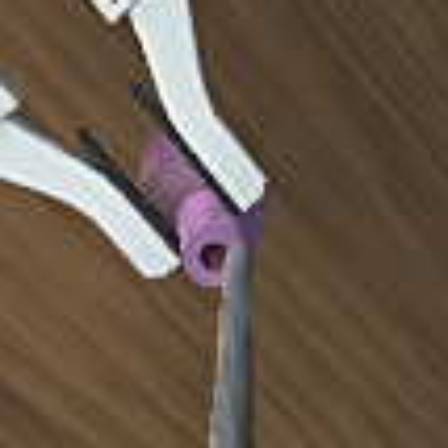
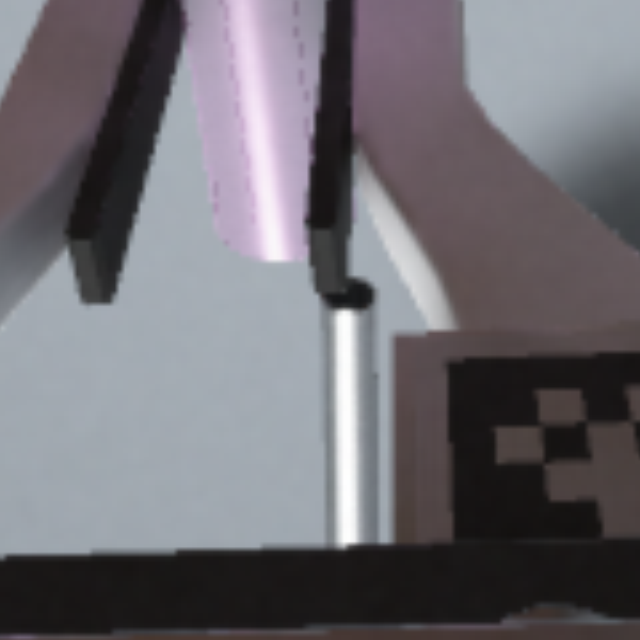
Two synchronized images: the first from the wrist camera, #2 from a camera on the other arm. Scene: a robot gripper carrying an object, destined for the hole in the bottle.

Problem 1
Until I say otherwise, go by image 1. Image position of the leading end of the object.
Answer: [239, 257]

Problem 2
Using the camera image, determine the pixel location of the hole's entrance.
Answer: [214, 256]

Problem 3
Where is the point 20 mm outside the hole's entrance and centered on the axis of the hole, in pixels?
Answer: [220, 286]

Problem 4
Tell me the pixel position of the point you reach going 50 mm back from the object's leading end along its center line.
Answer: [235, 354]

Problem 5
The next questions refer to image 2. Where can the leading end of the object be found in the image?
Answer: [348, 294]

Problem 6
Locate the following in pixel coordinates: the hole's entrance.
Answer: [287, 217]

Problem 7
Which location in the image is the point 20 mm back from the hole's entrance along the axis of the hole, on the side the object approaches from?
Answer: [310, 396]

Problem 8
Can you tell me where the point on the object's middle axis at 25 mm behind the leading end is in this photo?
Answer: [351, 510]

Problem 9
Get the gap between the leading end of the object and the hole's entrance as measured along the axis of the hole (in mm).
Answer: 9 mm

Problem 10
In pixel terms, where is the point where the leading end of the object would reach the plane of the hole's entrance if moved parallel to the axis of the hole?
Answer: [339, 208]

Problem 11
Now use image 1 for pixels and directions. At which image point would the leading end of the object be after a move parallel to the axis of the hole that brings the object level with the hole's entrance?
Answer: [235, 245]

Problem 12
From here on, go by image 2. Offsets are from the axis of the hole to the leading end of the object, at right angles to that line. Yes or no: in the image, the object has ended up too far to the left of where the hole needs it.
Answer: No

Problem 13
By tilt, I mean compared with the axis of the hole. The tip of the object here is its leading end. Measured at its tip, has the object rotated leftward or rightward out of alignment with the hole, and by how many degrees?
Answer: Rightward, 5°

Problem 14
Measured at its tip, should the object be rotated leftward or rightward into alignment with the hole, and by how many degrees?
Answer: Leftward, 5°
